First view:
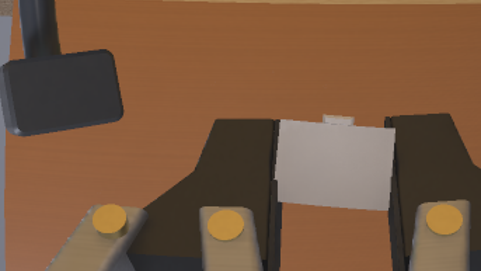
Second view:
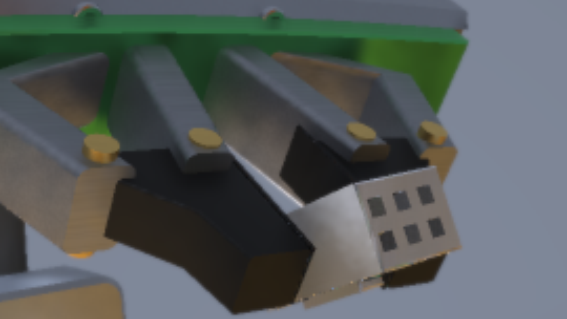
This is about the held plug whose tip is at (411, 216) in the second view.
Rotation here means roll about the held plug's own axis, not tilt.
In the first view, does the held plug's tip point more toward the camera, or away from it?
Away
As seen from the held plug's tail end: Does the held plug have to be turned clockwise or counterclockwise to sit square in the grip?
Counterclockwise
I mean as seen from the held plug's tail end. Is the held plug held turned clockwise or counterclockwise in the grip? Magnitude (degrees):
Clockwise, 7 degrees
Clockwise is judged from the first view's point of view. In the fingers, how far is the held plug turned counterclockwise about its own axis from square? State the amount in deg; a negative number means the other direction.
-7
